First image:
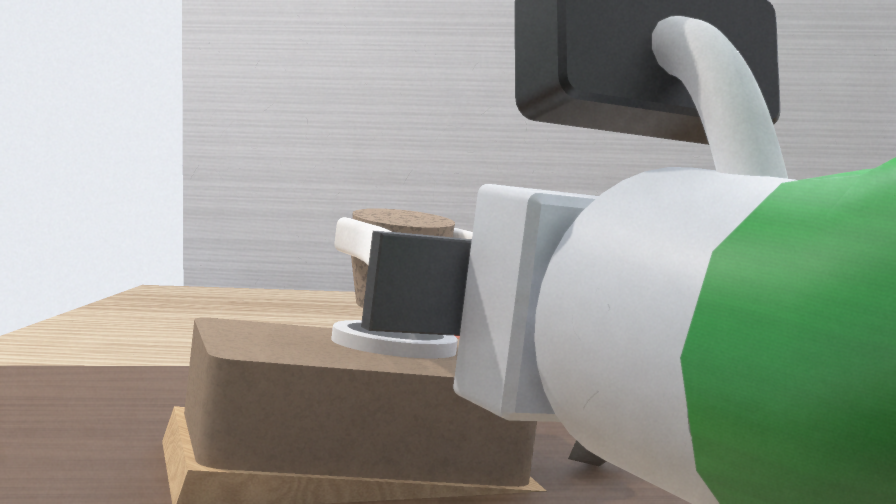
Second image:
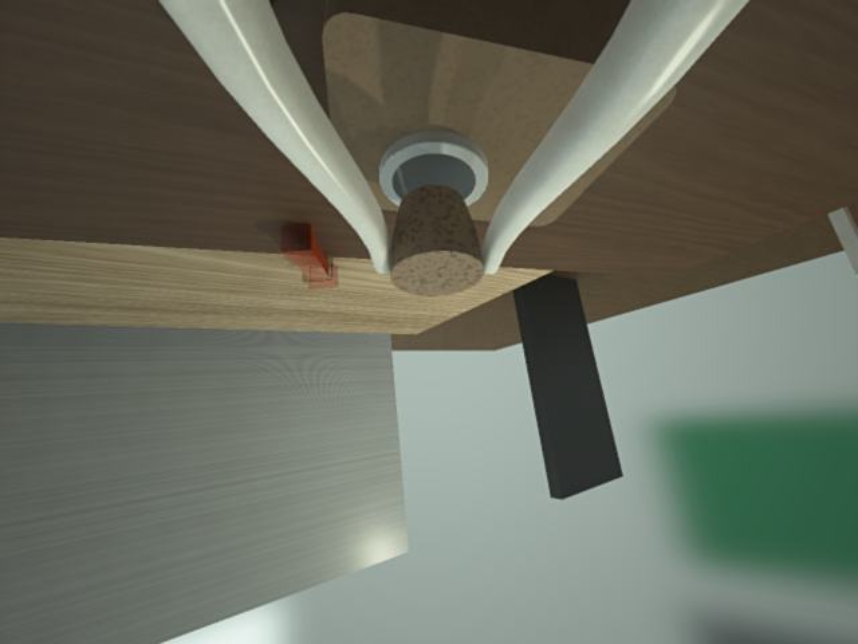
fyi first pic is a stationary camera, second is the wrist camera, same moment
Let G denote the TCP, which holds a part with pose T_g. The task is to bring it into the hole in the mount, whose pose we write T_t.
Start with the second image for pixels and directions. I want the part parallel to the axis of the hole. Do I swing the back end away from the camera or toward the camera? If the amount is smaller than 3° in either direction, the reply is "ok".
Away

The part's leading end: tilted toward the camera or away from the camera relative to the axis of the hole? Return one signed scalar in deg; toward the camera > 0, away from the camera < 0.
-4.6

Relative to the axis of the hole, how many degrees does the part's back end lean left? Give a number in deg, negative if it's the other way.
-3.3

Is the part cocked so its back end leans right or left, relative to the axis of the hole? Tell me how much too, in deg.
Right, 3.3°

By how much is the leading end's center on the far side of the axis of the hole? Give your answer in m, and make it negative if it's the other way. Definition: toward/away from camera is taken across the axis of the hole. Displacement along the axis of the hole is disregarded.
0.004

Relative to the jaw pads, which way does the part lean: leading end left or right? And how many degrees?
Left, 3.2°

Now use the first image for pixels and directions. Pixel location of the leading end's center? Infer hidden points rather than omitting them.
[394, 306]

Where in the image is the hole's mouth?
[395, 331]

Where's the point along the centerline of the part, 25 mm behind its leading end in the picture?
[402, 231]

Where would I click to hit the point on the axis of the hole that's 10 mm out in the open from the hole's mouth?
[399, 301]

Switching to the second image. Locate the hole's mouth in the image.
[433, 184]

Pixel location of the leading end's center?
[432, 208]

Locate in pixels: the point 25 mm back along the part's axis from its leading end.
[436, 265]

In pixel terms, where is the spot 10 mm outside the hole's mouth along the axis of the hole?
[433, 207]

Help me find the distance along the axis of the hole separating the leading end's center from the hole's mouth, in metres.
0.008 m

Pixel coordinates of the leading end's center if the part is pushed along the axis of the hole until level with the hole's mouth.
[432, 191]

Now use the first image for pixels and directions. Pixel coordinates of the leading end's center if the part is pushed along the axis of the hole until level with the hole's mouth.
[392, 328]

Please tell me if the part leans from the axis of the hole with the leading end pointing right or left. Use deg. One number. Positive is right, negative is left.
1.1

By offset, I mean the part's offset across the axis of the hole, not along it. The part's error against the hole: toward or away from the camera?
Away

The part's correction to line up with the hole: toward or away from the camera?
Toward

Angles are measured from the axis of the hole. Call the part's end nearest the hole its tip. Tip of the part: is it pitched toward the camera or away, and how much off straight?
Away, 5.6°

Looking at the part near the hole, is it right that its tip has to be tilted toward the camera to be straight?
Yes
